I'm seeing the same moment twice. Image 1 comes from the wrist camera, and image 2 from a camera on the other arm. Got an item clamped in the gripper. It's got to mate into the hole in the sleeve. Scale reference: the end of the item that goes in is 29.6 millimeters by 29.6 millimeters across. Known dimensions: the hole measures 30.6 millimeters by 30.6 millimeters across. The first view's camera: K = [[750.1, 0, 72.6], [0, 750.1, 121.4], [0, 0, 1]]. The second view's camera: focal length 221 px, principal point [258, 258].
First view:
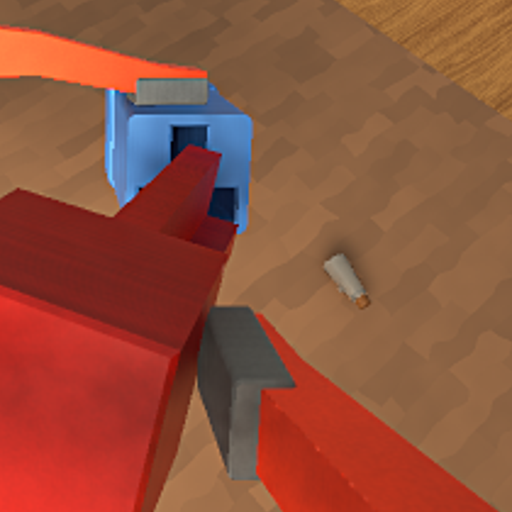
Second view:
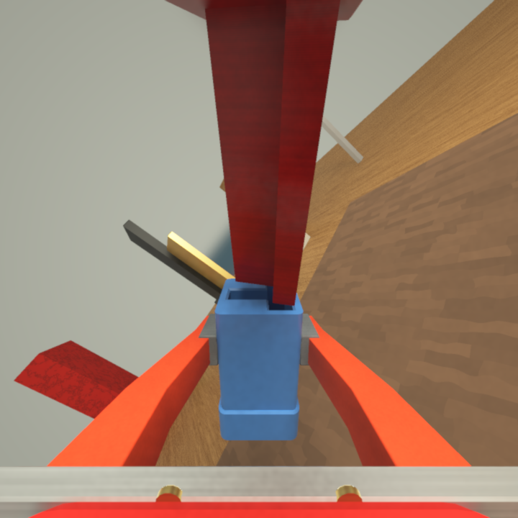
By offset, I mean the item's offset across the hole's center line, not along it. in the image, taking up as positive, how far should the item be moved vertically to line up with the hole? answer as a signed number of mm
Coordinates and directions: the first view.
+3.9 mm

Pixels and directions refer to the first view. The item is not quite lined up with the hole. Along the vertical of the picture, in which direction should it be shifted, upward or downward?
Upward

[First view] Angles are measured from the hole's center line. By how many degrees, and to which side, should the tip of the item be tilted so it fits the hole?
22° to the left

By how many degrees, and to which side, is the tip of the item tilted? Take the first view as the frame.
22° to the right

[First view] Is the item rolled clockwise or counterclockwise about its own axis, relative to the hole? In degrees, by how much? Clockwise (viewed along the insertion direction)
Clockwise, 11 degrees

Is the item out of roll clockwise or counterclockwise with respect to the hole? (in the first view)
Clockwise

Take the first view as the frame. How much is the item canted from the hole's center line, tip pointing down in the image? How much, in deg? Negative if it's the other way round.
1

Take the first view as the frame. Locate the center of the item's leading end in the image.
[194, 194]

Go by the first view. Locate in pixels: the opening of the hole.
[188, 175]

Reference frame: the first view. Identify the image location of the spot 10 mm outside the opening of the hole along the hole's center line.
[194, 184]

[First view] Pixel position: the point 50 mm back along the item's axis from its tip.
[152, 248]

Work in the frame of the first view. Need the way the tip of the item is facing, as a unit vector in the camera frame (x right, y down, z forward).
[0.35, -0.17, 0.92]

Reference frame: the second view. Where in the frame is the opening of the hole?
[259, 293]

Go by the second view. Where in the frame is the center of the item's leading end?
[266, 278]

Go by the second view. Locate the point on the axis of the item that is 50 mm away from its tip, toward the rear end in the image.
[268, 178]

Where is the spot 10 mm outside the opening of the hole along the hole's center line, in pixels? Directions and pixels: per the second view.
[259, 275]

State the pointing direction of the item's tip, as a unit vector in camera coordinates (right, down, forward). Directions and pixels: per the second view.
[0.01, 0.76, 0.65]

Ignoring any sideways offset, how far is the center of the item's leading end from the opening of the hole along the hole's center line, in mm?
8.1 mm

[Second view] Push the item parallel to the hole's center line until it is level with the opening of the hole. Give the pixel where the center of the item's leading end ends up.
[266, 292]

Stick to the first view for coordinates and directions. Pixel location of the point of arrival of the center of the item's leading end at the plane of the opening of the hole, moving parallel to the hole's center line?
[189, 187]

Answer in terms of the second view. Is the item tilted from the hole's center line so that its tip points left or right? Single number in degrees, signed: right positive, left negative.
0
